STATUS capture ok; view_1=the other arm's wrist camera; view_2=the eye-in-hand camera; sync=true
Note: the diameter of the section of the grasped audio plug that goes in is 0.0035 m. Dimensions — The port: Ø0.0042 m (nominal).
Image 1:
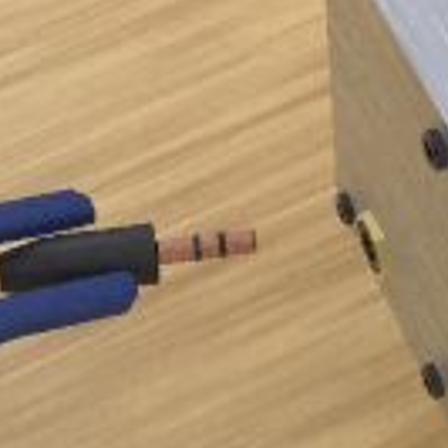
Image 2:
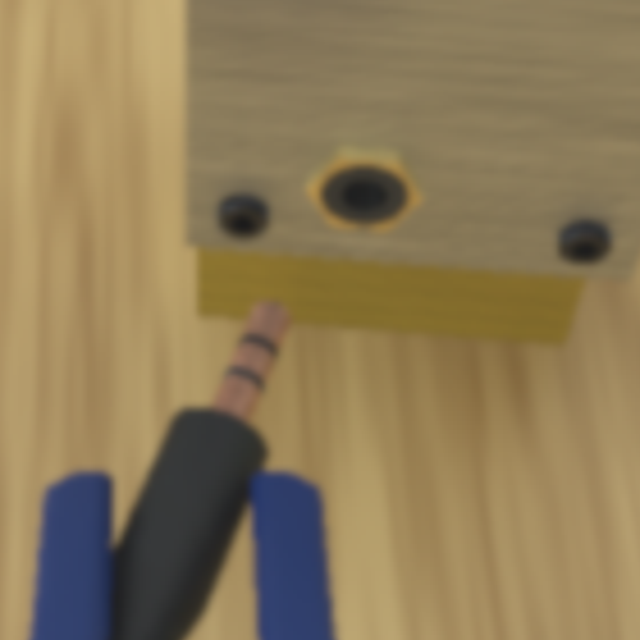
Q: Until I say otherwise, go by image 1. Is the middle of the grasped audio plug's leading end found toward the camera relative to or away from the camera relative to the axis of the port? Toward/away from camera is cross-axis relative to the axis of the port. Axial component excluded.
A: Away
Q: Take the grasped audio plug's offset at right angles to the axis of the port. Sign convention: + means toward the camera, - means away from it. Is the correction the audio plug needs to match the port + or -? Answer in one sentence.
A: The correction is +.
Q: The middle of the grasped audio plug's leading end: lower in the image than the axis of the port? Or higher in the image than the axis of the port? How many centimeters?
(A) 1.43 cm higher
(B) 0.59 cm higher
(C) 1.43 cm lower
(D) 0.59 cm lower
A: B
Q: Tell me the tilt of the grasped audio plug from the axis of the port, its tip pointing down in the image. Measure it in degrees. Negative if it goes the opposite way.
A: 11.6
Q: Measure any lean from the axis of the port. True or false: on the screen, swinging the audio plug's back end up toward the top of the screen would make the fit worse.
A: True
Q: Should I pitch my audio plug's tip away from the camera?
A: Yes.
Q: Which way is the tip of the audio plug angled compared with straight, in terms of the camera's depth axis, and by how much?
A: Toward the camera, 8.3°
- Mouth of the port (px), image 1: [368, 246]
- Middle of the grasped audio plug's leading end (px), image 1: [256, 240]
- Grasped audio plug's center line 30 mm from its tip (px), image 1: [42, 268]
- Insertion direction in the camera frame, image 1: [0.92, -0.32, 0.23]
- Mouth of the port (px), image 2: [364, 195]
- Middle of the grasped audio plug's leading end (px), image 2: [274, 310]
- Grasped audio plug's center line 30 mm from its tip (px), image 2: [150, 602]
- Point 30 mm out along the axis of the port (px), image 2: [346, 477]
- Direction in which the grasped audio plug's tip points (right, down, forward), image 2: [0.34, -0.81, 0.47]
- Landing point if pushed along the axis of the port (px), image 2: [285, 187]
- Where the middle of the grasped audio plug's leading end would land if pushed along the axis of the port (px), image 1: [349, 207]
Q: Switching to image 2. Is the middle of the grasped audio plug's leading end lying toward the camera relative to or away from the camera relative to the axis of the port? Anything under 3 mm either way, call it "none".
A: none
